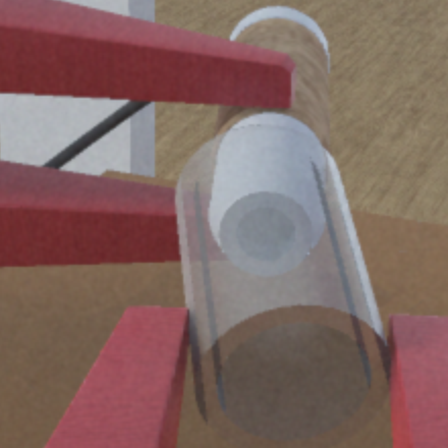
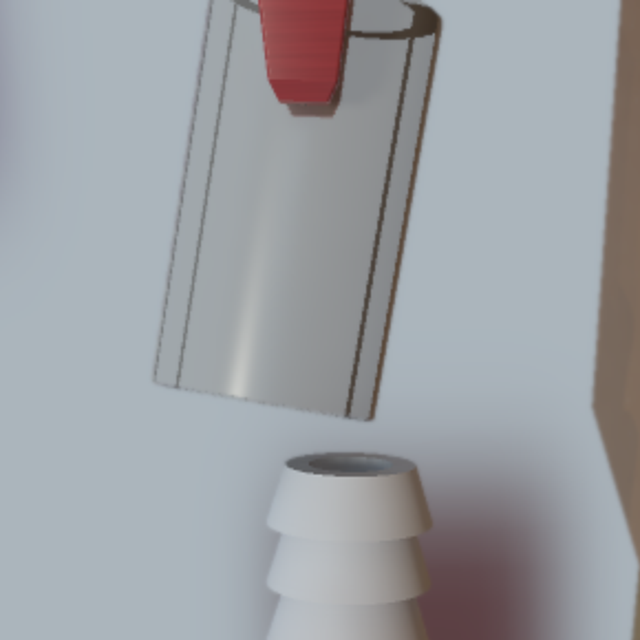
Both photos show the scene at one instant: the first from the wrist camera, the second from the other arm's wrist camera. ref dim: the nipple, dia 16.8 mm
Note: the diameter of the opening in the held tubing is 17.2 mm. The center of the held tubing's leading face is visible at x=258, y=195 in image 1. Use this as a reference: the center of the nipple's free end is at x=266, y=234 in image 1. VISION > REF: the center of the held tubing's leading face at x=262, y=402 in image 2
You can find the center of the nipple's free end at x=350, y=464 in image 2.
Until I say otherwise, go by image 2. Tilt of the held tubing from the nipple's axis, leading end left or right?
left
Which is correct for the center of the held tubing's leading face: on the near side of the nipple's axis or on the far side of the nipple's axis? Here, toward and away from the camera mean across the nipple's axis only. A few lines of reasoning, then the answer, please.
Image 2: leading end at x=262, y=402, nipple at x=350, y=464
Image 1: leading end at x=258, y=195, nipple at x=266, y=234
Let g be the gap along the axis, d the offset away from image 2's camera, and s the offset to the right in image 2
s ≈ -8.7 mm
In image 2 it looks 5.8 mm out along the axis: 0.98 g + 0.18 d + 0.01 s = 5.8
In image 1 it looks -1.3 mm across the axis (right is positive): 1.0 d + 0.06 s = -1.3
Solving: g = 6.2 mm, d = -0.8 mm
Answer: near side
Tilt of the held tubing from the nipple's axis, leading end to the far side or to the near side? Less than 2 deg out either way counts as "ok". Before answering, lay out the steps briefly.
If it were straight, the held tubing would be seen about 82° from end-on
It's seen about 89° from end-on
Its rear end leans 89 - 82 = 7° to the far side, so its leading end points to the near side
Answer: near side
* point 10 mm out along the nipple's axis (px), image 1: x=263, y=267
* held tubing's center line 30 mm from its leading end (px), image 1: x=286, y=339
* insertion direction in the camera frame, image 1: [0.00, -0.46, 0.89]
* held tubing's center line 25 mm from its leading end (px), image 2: x=305, y=141
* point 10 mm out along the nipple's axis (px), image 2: x=352, y=362
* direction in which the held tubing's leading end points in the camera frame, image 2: [-0.17, 0.97, 0.14]
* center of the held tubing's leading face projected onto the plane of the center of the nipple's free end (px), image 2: x=262, y=464
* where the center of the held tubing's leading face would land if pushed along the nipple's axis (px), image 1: x=260, y=176
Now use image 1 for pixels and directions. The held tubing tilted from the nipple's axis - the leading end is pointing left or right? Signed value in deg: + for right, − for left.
-9
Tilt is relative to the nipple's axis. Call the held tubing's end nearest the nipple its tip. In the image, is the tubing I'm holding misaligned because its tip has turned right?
No
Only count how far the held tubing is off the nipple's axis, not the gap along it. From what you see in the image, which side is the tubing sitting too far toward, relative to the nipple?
The left
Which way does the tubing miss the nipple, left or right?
left
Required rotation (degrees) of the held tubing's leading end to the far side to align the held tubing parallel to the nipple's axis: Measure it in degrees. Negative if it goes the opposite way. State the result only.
9
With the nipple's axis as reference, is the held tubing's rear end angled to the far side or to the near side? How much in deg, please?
far side, 9 deg
